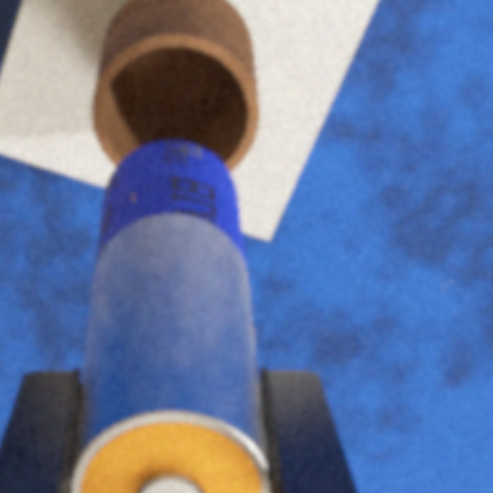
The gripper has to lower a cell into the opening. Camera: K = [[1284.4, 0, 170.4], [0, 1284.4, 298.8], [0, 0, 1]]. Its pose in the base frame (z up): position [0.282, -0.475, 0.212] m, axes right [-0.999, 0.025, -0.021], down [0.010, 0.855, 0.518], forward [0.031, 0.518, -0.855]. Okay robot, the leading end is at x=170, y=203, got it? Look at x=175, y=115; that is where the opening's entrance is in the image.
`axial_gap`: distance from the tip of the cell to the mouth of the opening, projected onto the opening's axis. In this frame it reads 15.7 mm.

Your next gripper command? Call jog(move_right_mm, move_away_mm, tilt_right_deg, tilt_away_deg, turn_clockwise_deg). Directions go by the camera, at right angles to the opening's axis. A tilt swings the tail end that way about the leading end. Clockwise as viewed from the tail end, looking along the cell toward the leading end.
jog(0.1, -6.0, -1, 3, 0)

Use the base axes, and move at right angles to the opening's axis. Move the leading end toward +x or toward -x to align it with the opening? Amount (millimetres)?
0 mm

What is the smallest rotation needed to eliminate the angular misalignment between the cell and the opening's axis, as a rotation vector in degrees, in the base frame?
[-3, 1, 0]

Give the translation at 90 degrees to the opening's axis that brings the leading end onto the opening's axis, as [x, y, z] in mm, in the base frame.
[-0.5, -6.0, 0.0]

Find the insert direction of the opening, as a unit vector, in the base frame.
[0.00, 0.00, -1.00]
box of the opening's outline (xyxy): [102, 45, 248, 181]
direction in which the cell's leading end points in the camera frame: [0.00, -0.48, 0.88]
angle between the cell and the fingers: 0.0°
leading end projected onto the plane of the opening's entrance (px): x=173, y=154
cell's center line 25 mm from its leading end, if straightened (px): x=166, y=299
